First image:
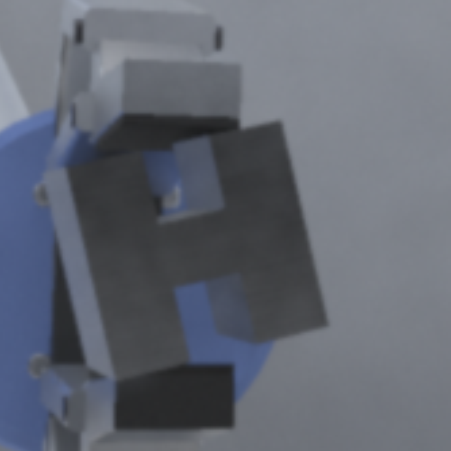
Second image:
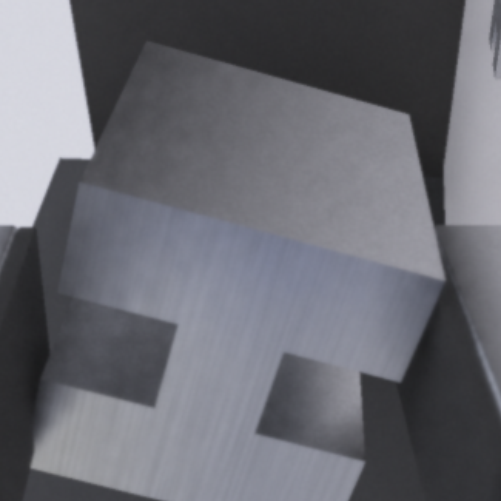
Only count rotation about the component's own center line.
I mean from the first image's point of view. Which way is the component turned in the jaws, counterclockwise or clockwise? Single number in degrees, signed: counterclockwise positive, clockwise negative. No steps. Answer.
+14.6

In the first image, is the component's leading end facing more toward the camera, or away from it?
toward

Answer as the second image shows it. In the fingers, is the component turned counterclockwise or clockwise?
clockwise

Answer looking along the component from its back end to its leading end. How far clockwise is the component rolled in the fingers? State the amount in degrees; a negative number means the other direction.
+14.6

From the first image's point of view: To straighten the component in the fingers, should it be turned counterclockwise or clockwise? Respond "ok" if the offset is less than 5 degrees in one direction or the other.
clockwise
